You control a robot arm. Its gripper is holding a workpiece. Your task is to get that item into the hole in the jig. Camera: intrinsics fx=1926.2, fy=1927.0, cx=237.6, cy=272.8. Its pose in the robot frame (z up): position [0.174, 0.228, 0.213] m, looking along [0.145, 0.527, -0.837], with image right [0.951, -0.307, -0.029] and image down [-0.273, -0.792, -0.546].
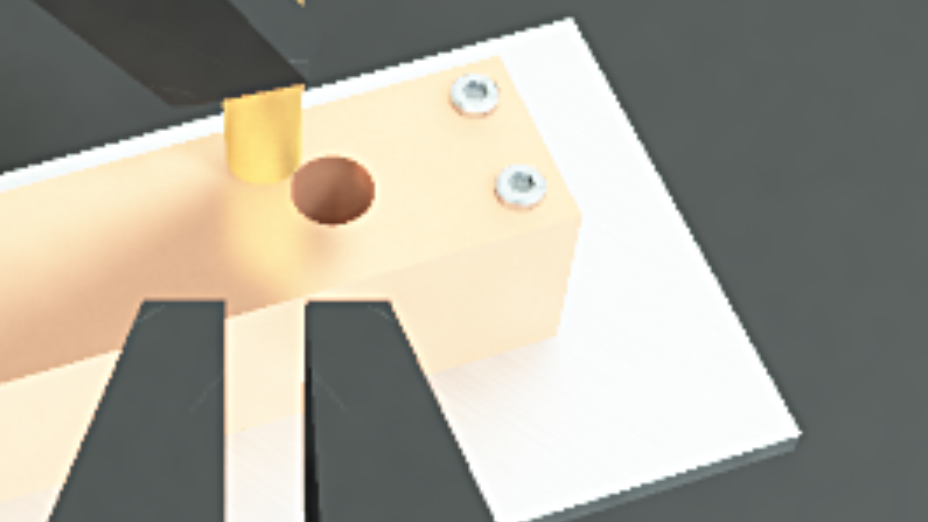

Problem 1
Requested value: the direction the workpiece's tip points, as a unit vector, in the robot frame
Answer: [-0.01, -0.02, -1.00]
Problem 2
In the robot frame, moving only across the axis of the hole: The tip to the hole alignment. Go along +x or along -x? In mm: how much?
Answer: +x, 5.9 mm
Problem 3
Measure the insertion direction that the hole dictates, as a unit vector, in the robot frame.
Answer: [0.00, 0.00, -1.00]
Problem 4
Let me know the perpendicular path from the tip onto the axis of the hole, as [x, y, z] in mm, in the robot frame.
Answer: [5.9, -7.4, 0.0]
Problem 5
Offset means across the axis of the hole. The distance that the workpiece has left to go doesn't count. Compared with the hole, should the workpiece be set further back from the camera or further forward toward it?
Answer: Further forward
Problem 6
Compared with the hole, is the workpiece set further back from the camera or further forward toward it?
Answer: Further back
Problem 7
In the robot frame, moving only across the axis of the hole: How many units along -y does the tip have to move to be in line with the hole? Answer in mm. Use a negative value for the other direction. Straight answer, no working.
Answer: 7.4
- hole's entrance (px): [332, 190]
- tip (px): [263, 154]
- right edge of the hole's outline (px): [375, 189]
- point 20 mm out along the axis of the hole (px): [334, 81]
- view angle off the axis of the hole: 36 degrees
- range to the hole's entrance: 22.4 cm
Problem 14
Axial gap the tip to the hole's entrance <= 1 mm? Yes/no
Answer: yes
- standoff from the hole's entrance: 0.2 mm
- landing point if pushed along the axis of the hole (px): [263, 155]
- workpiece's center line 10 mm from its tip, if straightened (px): [262, 101]
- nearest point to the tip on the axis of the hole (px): [332, 189]
